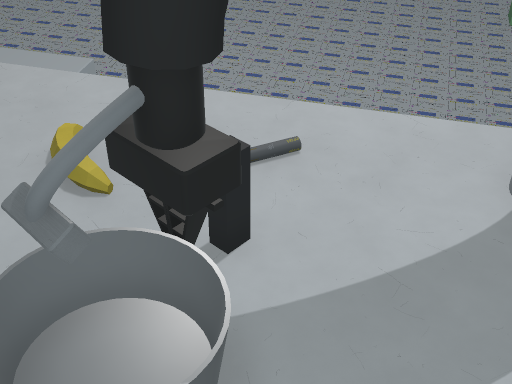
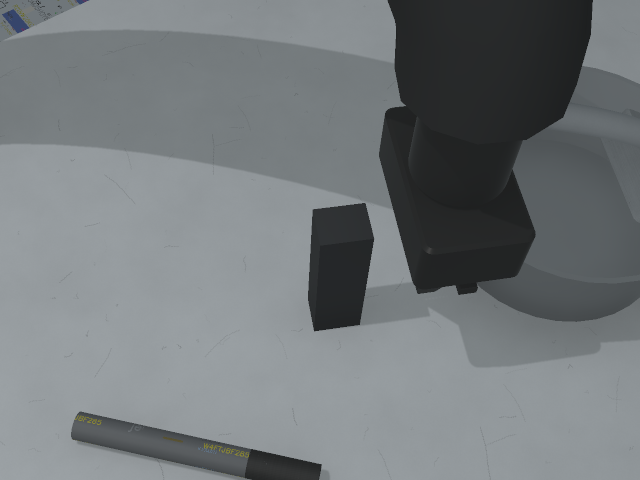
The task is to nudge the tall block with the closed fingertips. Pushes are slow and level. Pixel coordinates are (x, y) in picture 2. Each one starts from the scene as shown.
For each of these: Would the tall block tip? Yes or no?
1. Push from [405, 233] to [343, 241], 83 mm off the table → Yes
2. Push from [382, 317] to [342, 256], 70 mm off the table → Yes
